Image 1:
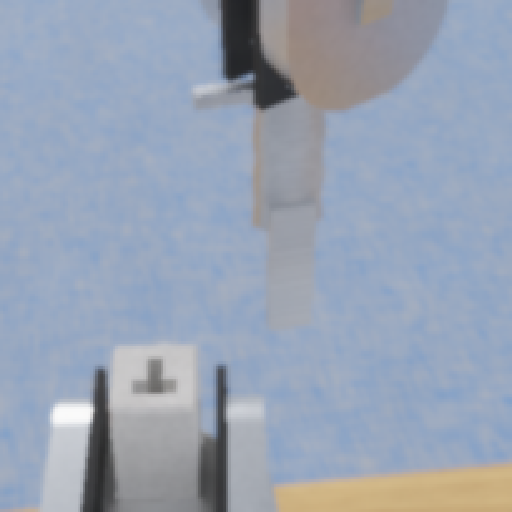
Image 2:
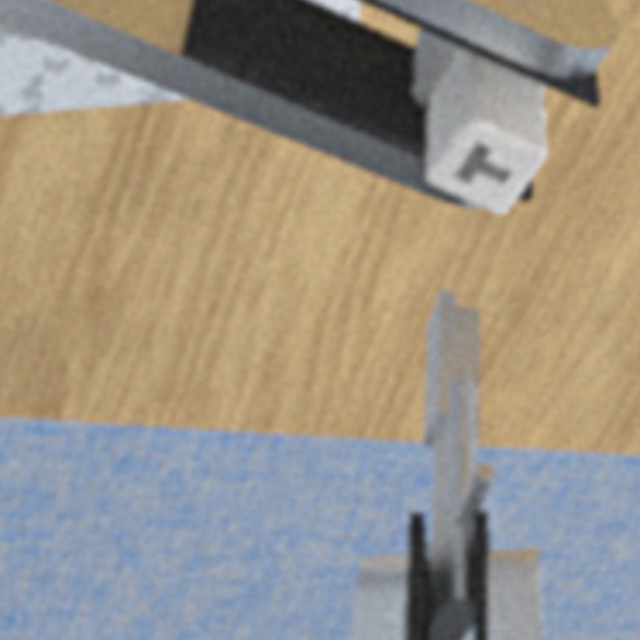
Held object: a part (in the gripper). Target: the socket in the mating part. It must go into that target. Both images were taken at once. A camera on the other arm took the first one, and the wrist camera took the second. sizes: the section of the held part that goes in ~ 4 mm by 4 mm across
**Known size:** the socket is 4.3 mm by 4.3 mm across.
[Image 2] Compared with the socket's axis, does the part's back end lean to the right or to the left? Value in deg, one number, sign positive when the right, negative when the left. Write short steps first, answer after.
Tip at (456, 310)
30 mm back along its center line: (452, 588)
If it were straight, that would be at (452, 584)
The difference has a component of 0.6 px to the left
At about 13.67 px/mm, that's 0.6 / 13.67 = 0.0 mm
Its back end leans asin(0.0 / 30) = 0° that way
Answer: 0

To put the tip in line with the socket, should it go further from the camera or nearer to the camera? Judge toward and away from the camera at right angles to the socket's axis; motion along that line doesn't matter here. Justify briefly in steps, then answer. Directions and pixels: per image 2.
Image 2: tip at (456, 310), socket at (486, 169)
Image 1: tip at (285, 313), socket at (154, 375)
Let g be the gap along the axis, d the offset away from image 2's camera, and s the offset to the right in image 2
s ≈ -2.6 mm
In image 2 it looks 12.2 mm out along the axis: 0.6 g + 0.8 d + 0.01 s = 12.2
In image 1 it looks 12.5 mm across the axis (right is positive): 0.92 d - 0.4 s = 12.5
Solving: g = 3.8 mm, d = 12.5 mm
Answer: Nearer

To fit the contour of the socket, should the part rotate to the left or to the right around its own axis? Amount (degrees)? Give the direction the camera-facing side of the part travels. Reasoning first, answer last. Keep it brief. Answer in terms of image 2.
Across its tip, its midline runs from (434, 304) to (478, 315)
Matched to the socket, that would run from (435, 301) to (476, 318)
So it's rolled about 12° to the left
Answer: Right, 12 deg

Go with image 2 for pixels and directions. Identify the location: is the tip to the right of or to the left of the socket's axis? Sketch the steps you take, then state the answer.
Tip at (456, 310), socket at (486, 169)
Gap along the axis ≈ 3.7 mm
Pushed straight in, it lands at (456, 282)
Its miss has a component of 29.9 px to the left
Scale that way ≈ 11.44 px/mm
Offset = 29.9 / 11.44 = 2.6 mm
Answer: Left
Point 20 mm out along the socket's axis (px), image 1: (143, 210)
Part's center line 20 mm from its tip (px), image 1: (289, 143)
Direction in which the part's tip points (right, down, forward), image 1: [0.00, 0.85, 0.52]
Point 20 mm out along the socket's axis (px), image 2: (488, 327)
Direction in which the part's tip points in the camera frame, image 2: [-0.01, -0.52, 0.85]
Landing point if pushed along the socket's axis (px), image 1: (285, 341)
